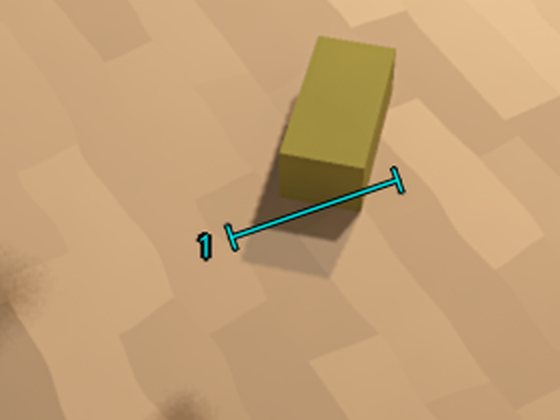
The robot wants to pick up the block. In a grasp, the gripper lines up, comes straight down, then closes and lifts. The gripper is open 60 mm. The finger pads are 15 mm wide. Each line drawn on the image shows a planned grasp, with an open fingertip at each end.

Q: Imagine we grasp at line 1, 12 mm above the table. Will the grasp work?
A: No.
